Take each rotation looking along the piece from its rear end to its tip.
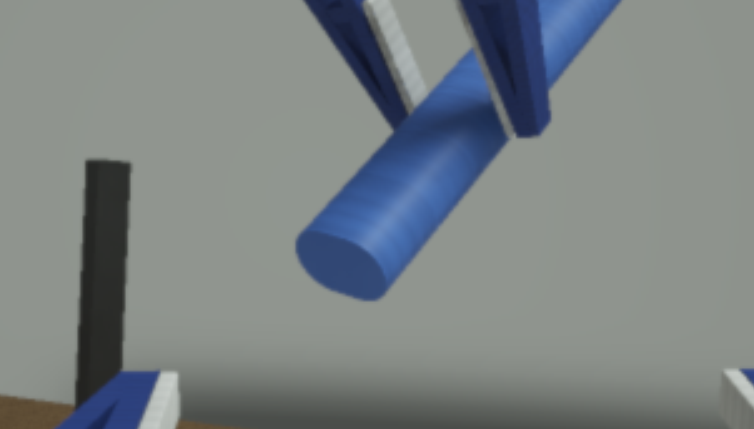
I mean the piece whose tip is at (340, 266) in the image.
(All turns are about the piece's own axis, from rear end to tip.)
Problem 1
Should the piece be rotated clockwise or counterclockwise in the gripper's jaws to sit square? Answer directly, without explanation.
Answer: Clockwise
